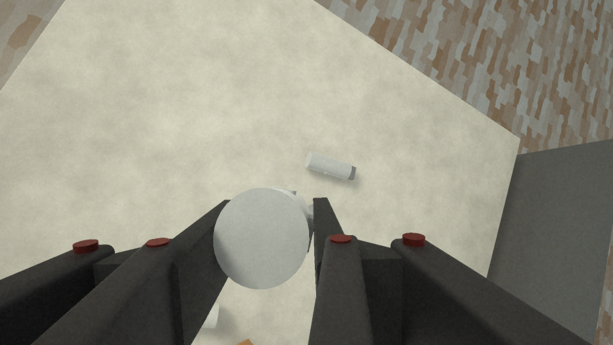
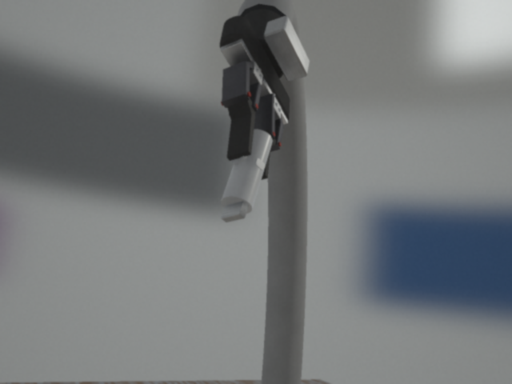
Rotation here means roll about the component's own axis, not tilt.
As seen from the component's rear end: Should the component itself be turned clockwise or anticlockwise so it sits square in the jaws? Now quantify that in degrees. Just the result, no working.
14° anticlockwise
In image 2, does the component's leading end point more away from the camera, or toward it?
Toward
